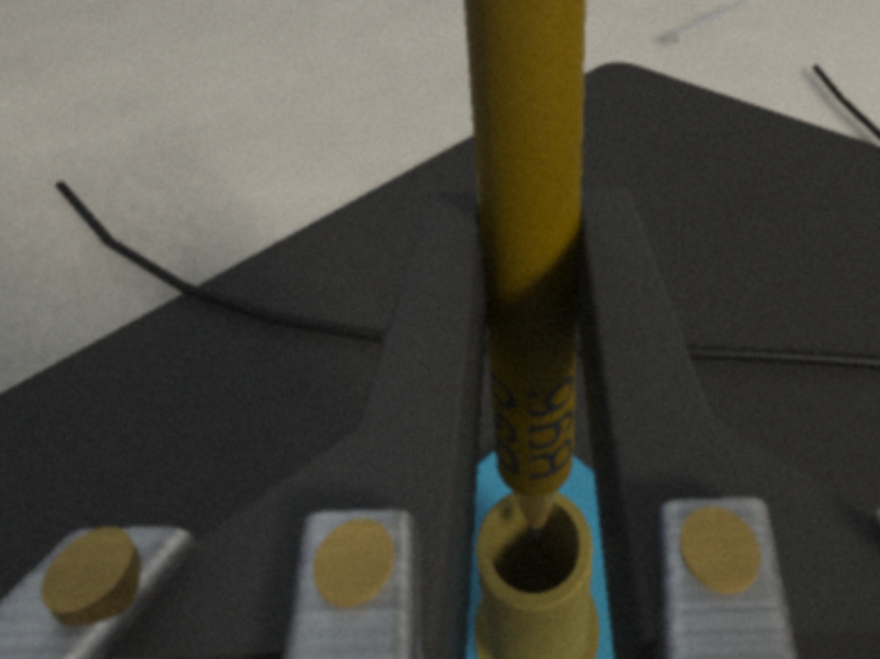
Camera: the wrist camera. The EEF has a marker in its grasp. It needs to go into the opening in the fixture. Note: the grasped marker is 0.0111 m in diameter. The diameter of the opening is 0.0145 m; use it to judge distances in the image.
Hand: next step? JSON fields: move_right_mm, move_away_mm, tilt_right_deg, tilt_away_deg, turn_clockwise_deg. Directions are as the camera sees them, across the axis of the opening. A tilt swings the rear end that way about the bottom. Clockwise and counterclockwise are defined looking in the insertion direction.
{"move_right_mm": -0.3, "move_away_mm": -1.1, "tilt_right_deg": 0, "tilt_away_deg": 0, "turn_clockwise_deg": 0}
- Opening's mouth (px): x=534, y=542
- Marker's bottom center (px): x=536, y=535
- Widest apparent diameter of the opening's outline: 97 px
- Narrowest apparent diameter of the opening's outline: 91 px
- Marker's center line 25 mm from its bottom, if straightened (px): x=533, y=439
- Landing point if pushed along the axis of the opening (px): x=536, y=535
